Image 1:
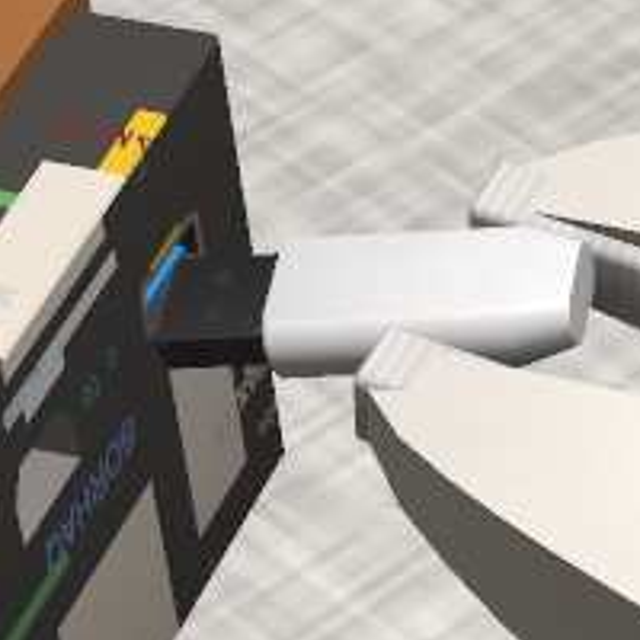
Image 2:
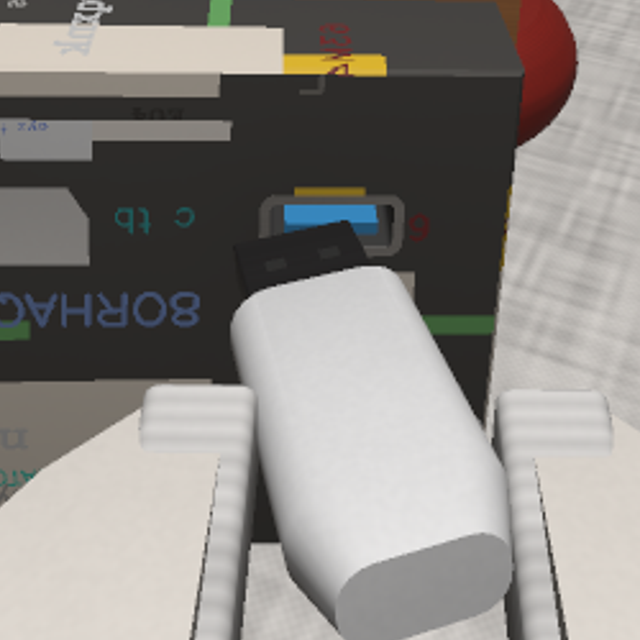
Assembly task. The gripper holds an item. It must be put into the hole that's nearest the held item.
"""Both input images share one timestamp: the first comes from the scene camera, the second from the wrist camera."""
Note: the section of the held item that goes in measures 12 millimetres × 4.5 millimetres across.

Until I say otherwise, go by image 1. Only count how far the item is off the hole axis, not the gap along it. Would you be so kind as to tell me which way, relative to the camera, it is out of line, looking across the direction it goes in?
Toward the camera
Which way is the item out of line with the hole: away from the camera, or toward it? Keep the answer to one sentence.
It is out of line toward the camera.
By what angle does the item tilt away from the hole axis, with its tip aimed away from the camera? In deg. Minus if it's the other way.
-1
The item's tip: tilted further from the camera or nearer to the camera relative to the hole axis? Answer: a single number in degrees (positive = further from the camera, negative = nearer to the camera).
-1
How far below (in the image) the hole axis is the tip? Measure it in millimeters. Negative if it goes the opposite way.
4.0
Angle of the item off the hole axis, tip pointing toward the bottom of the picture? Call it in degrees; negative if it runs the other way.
13
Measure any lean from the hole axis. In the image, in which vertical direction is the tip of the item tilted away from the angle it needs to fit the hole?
Down
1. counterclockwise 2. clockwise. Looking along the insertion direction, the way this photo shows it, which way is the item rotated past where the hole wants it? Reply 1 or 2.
1
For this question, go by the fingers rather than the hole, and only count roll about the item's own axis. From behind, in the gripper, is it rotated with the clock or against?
against
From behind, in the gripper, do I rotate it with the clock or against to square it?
with
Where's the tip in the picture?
(172, 313)
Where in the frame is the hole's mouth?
(172, 274)
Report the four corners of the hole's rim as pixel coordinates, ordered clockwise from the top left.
(193, 218), (199, 256), (150, 331), (144, 294)
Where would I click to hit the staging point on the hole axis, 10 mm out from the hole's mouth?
(260, 291)
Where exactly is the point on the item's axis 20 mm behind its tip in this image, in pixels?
(355, 304)
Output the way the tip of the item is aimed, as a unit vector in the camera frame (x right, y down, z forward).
[-0.98, 0.04, 0.17]
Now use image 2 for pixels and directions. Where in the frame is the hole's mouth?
(331, 226)
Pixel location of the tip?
(293, 250)
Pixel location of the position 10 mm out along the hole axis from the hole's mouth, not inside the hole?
(337, 292)
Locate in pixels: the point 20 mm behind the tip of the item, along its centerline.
(339, 368)
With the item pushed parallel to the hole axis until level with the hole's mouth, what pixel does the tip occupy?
(293, 241)
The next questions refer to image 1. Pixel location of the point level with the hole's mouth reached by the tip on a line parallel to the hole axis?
(159, 311)
